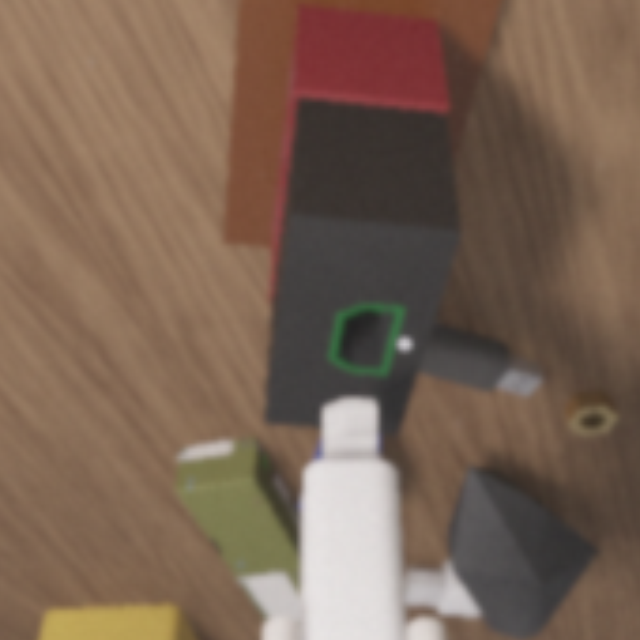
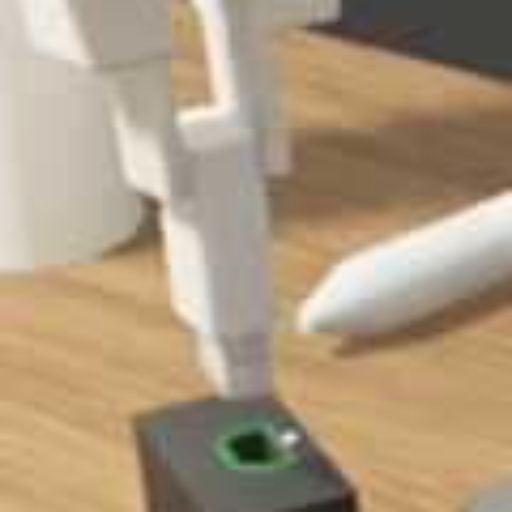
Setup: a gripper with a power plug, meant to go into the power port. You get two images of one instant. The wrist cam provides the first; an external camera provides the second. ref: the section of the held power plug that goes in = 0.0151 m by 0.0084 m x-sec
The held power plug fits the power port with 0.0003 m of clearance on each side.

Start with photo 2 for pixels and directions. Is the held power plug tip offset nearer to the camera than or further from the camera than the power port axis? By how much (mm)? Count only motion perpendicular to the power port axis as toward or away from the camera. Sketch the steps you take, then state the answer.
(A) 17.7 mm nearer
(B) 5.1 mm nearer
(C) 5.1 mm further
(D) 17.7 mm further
Photo 2: tip at (237, 383), power port at (253, 448)
Photo 1: tip at (348, 426), power port at (364, 339)
Let g be the gap along the axis, d the offset away from photo 2's camera, and s the offset to the right in photo 2
s ≈ -1.2 mm
In photo 2 it looks 12.4 mm out along the axis: 0.9 g + 0.44 d = 12.4
In photo 1 it looks 14.8 mm out along the axis: 0.74 g - 0.61 d + 0.28 s = 14.8
Solving: g = 16.3 mm, d = -5.1 mm
Answer: B

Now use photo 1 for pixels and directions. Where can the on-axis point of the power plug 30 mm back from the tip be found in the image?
(350, 586)

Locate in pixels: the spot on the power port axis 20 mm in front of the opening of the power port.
(366, 429)

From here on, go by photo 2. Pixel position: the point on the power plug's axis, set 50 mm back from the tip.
(204, 132)

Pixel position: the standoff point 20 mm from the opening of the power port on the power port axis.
(240, 353)

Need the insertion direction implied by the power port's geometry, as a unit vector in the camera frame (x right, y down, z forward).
[0.04, 0.90, 0.44]

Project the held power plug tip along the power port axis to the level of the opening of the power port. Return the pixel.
(248, 461)

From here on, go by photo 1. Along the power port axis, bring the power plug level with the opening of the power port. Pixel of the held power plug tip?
(347, 355)
